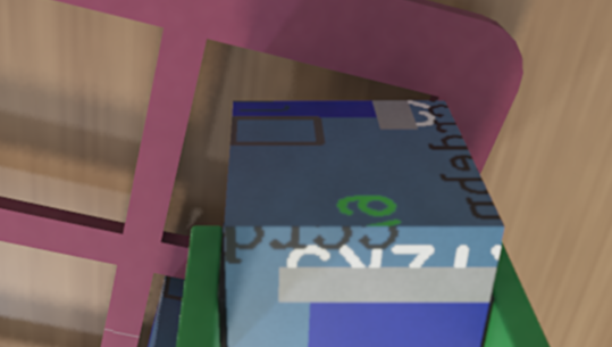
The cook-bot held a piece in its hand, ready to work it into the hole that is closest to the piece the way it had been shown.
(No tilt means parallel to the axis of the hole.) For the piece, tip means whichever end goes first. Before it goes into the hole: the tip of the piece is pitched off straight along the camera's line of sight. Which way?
Toward the lens
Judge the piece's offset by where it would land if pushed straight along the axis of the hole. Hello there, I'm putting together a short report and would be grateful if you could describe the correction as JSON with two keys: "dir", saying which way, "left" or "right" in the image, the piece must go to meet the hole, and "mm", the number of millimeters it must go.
{"dir": "left", "mm": 7.1}
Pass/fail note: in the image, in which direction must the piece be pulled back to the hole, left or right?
Left
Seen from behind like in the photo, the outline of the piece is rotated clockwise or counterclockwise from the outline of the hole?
counterclockwise
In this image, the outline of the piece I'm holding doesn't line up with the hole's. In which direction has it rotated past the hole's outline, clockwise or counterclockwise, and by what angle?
Counterclockwise, 15°.
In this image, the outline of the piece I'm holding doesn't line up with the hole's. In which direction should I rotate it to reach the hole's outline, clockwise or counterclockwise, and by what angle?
Clockwise, 15°.
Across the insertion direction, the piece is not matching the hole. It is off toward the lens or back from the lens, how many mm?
Back from the lens, 3.6 mm.
